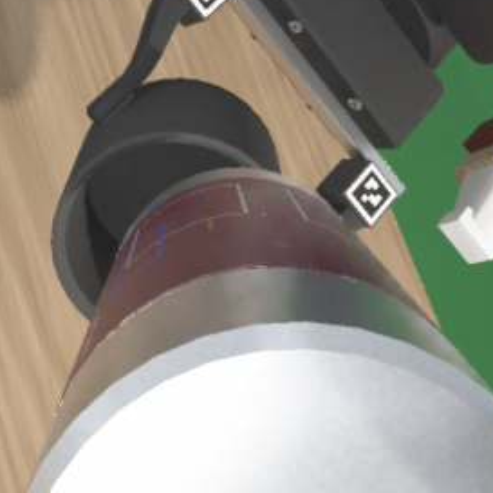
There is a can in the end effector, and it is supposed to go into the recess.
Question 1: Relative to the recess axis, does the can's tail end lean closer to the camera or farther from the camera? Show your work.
If it were straight, the can would be seen about 31° from end-on
It's seen about 17° from end-on
Its tail end leans 31 - 17 = 14° closer to the camera, so its leading end points farther from the camera
So: closer

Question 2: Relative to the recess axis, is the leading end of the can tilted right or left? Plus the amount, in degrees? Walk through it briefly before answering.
Leading end at (238, 293)
50 mm back along its center line: (253, 380)
If it were straight, that would be at (250, 447)
The difference has a component of 2.8 px right
At about 5.73 px/mm, that's 2.8 / 5.73 = 0.5 mm
Its tail end leans asin(0.5 / 50) = 1° that way, so its leading end points left
So: 1° left

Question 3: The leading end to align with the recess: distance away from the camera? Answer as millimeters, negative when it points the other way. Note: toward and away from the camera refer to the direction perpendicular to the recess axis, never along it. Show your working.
Leading end at (238, 293), recess at (173, 247)
Gap along the axis ≈ 36.7 mm
Pushed straight in, it lands at (233, 222)
Its miss has a component of 25.3 px closer to the camera
Scale that way ≈ 3.22 px/mm
Offset = 25.3 / 3.22 = 7.9 mm
So: 7.9

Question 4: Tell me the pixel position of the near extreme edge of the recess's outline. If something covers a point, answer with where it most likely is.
(172, 144)

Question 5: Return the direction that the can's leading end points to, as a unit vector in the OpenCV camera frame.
[0.00, -0.01, 1.00]

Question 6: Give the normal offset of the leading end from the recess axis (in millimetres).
18.6
